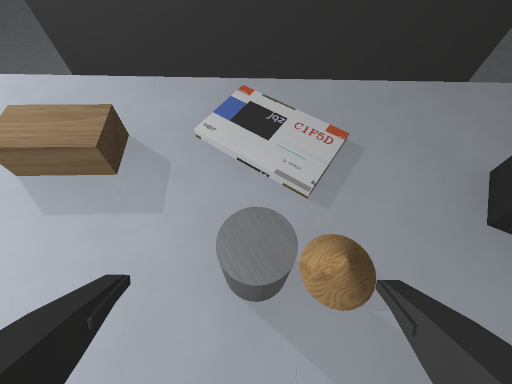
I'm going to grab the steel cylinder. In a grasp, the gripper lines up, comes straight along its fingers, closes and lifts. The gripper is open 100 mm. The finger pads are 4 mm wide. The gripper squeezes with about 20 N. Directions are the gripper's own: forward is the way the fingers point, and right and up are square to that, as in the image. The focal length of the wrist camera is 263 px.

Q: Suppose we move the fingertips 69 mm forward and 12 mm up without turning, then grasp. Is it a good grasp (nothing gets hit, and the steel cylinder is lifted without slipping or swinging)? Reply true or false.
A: false
